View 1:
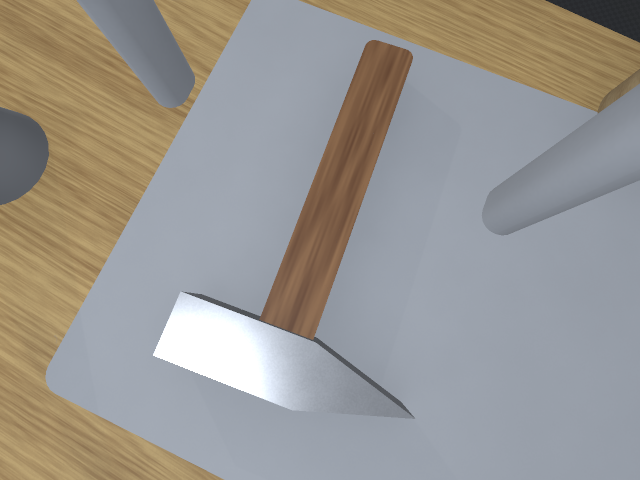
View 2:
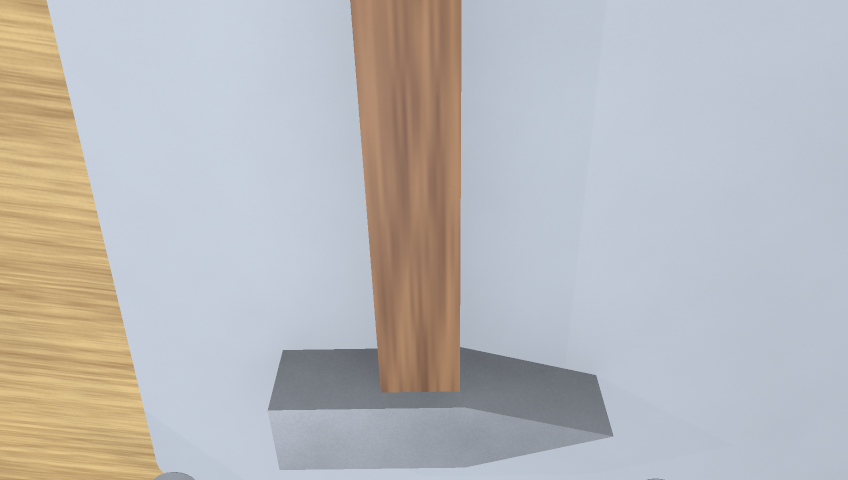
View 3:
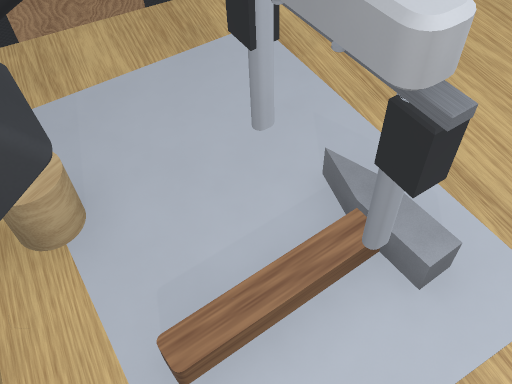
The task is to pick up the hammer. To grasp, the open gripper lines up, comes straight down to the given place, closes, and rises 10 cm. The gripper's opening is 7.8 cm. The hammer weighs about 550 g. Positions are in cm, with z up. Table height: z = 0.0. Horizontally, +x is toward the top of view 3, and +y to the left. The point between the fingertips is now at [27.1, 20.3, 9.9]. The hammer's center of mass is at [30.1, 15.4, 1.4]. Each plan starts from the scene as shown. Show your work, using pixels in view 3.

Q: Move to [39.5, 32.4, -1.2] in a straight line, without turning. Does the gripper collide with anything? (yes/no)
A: Path of the gripper's tip: [313, 176] to [144, 151]
Height above the table: 9.9 cm to -1.2 cm
After 18.4 cm, a finger hits the table at [138, 119].
Answer: yes

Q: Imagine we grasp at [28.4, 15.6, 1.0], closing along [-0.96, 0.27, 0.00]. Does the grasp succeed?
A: Open fingertips: [370, 306] and [385, 202]
Their height above the table: 1.0 cm
Way in: a finger hits the hammer at [382, 179].
Answer: No

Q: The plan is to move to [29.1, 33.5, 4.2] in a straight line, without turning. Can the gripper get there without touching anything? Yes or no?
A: Path of the gripper's tip: [313, 176] to [83, 216]
Height above the table: 9.9 cm to 4.2 cm
After 13.3 cm, a finger hits the cylinder at [82, 209].
Answer: No
